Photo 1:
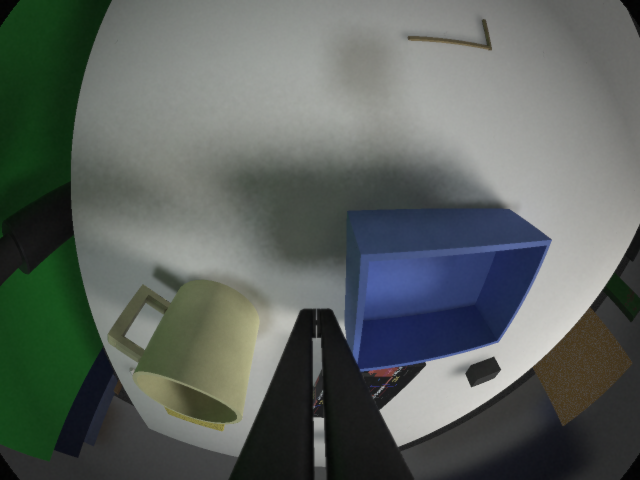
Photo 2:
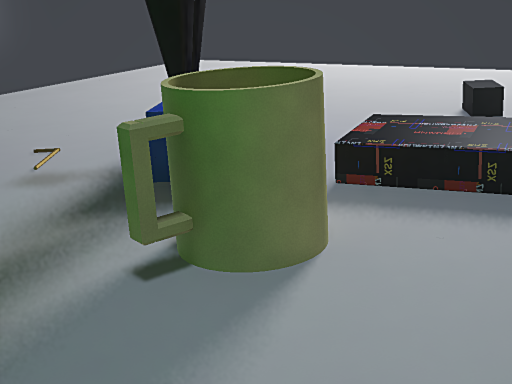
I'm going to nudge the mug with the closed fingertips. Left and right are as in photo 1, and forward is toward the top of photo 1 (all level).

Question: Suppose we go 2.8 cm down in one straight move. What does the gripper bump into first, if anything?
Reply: Nothing
